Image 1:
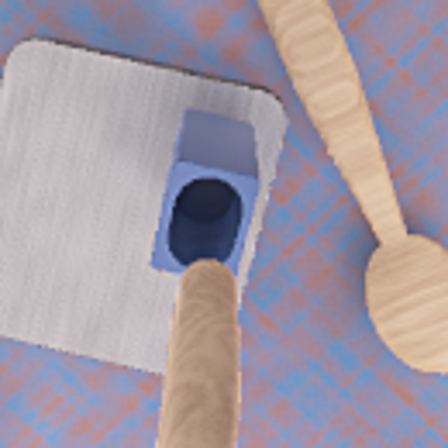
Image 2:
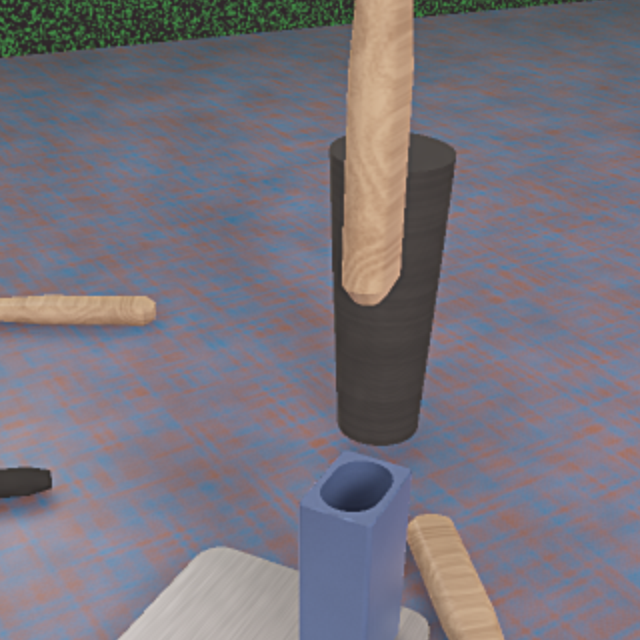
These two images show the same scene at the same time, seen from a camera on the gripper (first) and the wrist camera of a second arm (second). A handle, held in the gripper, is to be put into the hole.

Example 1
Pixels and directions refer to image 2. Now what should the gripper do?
Move the handle 2.3 mm toward the viewer. Then guide it straight in.
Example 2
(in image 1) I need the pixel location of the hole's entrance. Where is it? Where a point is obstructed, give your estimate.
(204, 224)
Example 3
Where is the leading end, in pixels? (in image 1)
(204, 295)
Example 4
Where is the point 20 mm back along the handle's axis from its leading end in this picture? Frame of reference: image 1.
(202, 341)
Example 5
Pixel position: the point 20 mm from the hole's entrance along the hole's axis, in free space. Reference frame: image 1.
(203, 254)
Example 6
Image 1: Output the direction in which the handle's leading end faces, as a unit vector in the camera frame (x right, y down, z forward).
[0.09, -0.26, 0.96]
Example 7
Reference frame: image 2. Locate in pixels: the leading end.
(370, 295)
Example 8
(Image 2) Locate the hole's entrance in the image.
(357, 485)
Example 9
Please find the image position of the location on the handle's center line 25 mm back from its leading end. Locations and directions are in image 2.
(375, 181)
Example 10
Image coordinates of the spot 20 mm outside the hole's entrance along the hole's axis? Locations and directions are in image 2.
(360, 415)
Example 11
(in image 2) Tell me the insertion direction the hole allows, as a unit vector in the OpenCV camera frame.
[-0.05, 0.82, 0.57]
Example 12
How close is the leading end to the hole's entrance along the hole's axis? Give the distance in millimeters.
48.9 mm
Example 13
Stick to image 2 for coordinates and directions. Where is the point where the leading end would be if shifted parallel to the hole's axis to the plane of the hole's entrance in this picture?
(361, 480)
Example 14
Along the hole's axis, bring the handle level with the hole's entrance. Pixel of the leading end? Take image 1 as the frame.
(207, 213)
